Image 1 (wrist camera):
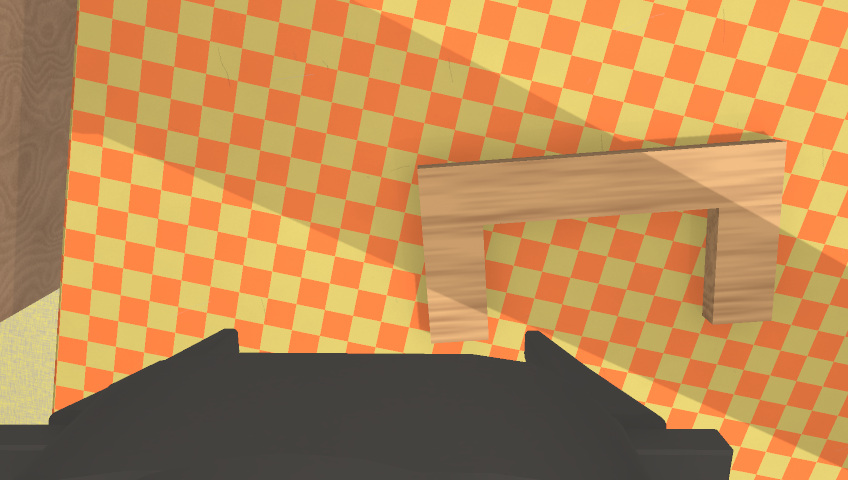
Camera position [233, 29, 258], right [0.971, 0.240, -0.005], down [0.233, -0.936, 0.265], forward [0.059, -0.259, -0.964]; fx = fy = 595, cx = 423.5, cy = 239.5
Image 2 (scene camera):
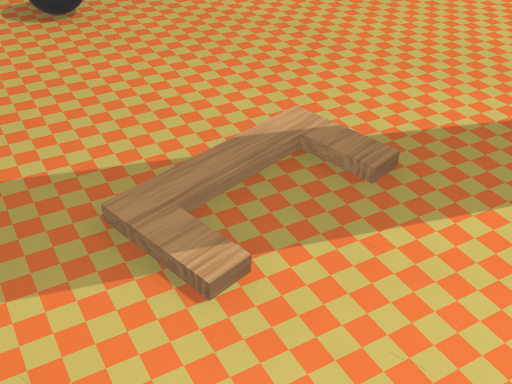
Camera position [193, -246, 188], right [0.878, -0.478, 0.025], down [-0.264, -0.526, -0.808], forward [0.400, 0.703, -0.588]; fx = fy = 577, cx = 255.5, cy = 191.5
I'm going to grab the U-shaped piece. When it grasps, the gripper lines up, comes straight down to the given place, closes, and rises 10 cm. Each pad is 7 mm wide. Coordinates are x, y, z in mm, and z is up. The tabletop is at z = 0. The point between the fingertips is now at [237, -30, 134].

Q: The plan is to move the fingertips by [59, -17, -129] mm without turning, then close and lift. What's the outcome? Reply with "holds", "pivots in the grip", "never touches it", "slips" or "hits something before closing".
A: hits something before closing
